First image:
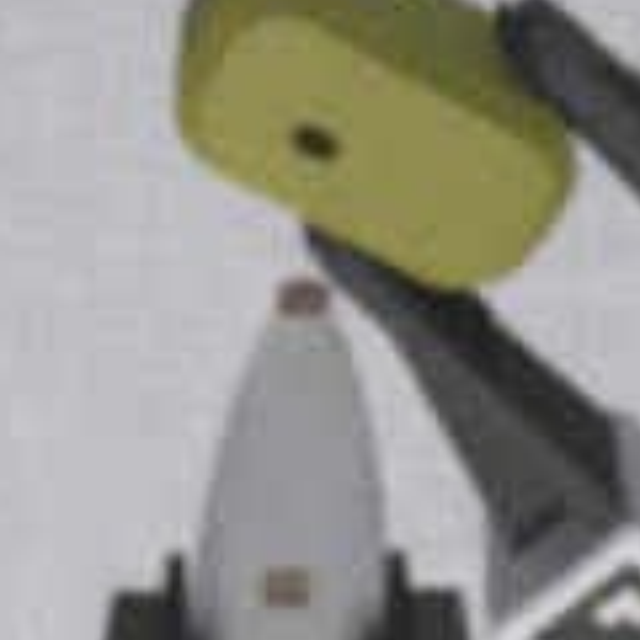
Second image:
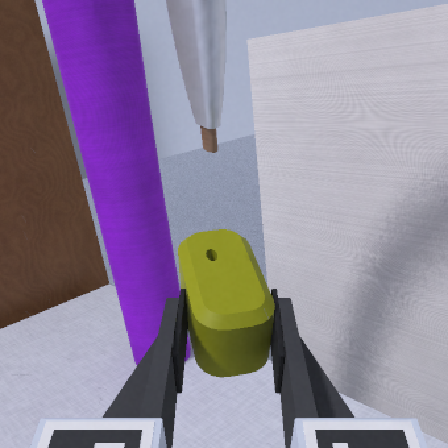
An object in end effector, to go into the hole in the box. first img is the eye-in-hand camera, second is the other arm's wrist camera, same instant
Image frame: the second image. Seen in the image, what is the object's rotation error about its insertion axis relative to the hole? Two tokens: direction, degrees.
anticlockwise 30
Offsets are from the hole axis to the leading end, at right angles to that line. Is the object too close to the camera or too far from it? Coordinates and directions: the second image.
Too far
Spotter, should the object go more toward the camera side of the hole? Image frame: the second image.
Yes
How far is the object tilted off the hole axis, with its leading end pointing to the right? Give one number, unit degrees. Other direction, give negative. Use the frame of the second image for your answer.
5
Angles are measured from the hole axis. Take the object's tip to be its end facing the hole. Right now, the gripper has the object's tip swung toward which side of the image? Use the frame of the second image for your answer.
Right
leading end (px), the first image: (304, 290)
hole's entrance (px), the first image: (314, 143)
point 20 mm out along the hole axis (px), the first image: (318, 282)
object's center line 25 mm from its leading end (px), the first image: (291, 556)
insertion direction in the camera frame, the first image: [0.02, -0.67, 0.74]
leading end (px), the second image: (210, 149)
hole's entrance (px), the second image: (211, 254)
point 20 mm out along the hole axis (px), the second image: (210, 164)
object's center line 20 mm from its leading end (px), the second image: (197, 17)
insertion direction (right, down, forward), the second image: [-0.02, 0.70, 0.71]
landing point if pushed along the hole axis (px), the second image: (211, 251)
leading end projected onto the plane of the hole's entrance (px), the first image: (302, 133)
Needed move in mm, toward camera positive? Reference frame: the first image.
-0.8 mm
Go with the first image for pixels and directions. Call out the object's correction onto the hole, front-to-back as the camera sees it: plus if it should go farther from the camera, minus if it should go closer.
+0.8 mm
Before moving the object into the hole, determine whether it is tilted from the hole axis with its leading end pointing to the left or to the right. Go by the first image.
right
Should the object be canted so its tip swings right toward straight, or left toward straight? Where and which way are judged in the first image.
Left
